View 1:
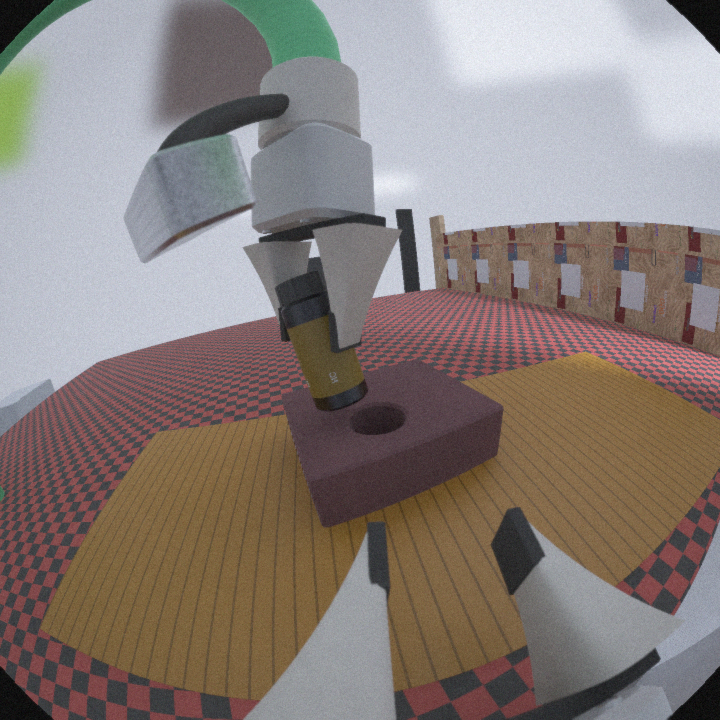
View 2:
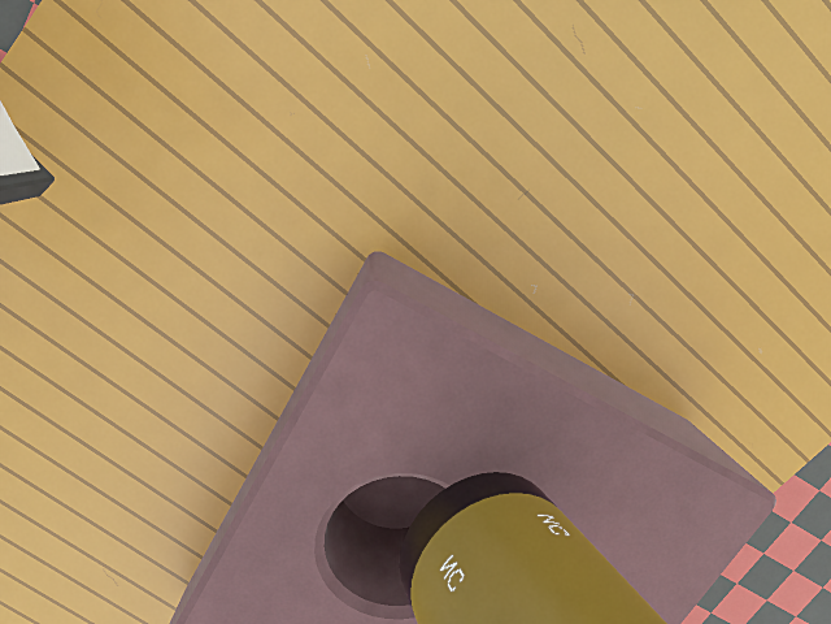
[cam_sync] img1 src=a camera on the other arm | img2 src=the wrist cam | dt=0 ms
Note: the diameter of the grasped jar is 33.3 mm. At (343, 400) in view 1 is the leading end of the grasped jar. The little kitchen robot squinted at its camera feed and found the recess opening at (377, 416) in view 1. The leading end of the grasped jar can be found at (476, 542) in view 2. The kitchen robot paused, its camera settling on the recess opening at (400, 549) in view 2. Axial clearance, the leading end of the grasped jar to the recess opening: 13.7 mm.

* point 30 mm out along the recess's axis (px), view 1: (371, 372)
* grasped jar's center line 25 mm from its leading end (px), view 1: (329, 362)
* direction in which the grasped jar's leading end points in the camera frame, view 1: [0.32, 0.93, 0.18]
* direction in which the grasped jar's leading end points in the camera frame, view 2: [-0.30, -0.24, 0.92]
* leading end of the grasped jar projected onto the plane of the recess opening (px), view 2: (466, 501)
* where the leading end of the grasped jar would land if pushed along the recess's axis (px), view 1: (346, 419)
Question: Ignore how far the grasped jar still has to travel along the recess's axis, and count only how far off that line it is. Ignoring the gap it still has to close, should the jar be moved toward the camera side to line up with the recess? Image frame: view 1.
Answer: Yes
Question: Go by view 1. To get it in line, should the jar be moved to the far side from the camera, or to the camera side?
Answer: To the camera side, 1.8 mm.
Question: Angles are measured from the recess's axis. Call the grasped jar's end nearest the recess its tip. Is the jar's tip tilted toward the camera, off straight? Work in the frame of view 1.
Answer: Yes.
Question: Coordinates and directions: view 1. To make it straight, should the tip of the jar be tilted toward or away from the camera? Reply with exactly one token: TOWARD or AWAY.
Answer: AWAY
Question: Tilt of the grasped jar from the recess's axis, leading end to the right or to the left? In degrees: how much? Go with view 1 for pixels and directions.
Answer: 10.9° right
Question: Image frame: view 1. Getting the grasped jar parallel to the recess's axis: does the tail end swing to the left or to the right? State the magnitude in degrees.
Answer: 10.9° right
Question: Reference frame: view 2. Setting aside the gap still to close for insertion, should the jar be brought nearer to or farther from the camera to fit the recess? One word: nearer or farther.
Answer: farther
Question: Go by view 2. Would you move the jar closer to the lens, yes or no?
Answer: No
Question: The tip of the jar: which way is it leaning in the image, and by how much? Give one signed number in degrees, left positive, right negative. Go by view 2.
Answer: 14.4°
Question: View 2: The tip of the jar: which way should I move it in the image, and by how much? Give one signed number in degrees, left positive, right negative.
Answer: -14.4°
